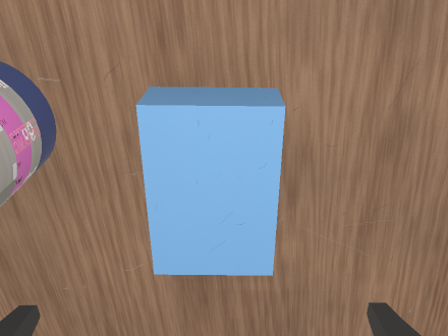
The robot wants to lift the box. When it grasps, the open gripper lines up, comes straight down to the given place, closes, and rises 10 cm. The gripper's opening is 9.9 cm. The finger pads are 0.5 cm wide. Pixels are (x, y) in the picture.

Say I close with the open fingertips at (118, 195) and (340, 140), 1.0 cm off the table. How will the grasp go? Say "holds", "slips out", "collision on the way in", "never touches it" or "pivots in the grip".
holds
